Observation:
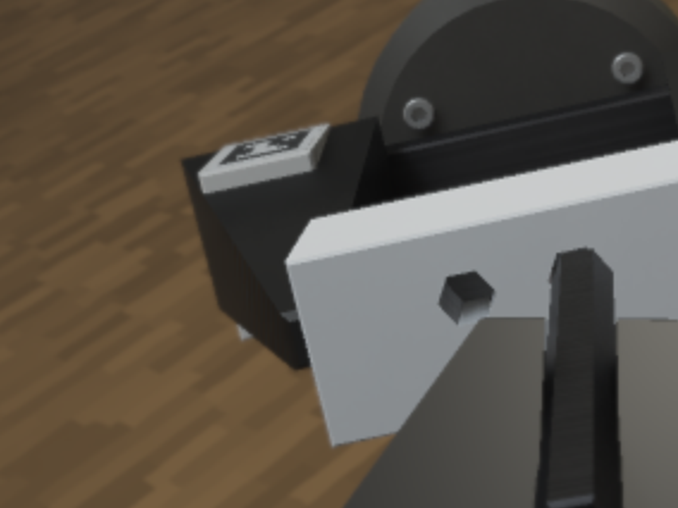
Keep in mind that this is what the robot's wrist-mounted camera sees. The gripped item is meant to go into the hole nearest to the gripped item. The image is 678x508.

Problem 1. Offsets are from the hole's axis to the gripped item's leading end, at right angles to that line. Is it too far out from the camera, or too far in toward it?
Too far in toward the camera, 3 mm.
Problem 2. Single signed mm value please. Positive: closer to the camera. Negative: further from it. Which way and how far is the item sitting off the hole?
3
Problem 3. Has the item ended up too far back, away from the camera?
No
